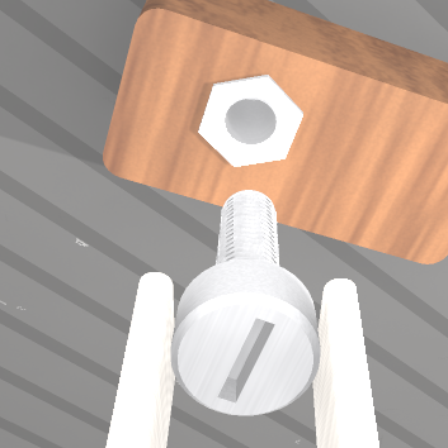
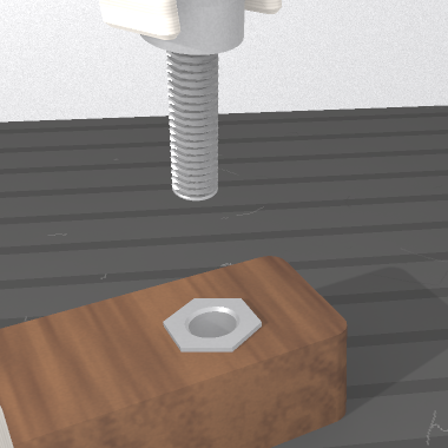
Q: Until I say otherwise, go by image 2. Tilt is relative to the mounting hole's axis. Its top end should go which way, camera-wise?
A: Away from the camera.
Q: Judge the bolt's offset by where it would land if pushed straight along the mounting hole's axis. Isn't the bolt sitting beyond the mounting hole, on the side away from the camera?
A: No
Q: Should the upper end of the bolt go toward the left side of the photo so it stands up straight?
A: Yes
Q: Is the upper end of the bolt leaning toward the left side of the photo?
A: No
